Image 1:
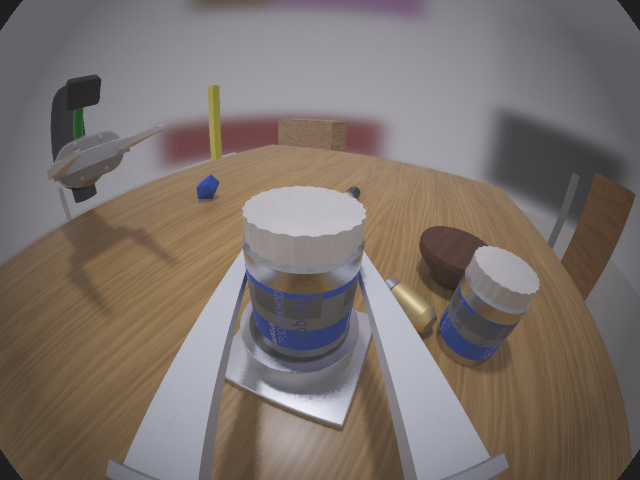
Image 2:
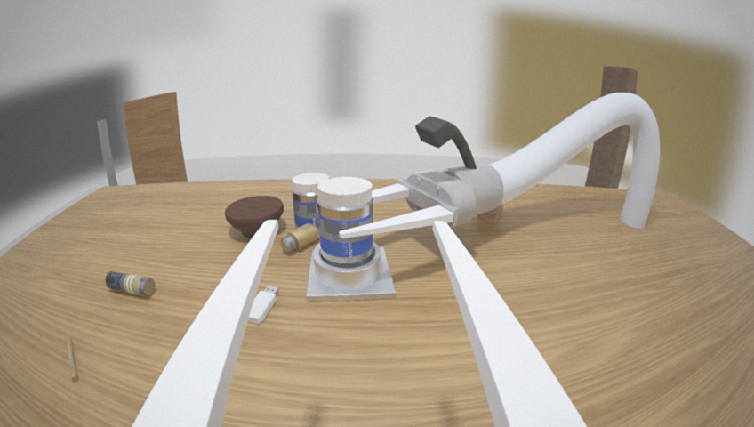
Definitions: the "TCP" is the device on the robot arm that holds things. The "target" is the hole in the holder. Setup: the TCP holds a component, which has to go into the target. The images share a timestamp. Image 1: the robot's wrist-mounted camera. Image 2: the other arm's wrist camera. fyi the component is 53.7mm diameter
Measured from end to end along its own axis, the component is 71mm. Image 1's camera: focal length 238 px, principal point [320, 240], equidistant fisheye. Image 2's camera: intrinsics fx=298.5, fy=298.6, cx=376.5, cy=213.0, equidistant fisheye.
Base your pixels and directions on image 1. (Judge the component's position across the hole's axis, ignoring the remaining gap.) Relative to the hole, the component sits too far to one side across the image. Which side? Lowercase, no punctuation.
right

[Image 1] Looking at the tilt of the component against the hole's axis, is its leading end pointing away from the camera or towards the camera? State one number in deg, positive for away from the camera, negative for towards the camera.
0.0
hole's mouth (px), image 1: [299, 320]
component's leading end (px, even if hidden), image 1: [302, 320]
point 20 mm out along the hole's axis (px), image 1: [298, 296]
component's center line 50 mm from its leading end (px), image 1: [303, 248]
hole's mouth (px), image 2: [347, 251]
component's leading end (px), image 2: [346, 250]
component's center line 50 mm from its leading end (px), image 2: [345, 205]
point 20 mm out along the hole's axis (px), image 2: [346, 234]
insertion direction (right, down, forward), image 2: [-0.02, 0.91, 0.42]
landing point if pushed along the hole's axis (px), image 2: [346, 250]
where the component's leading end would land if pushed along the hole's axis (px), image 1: [302, 320]
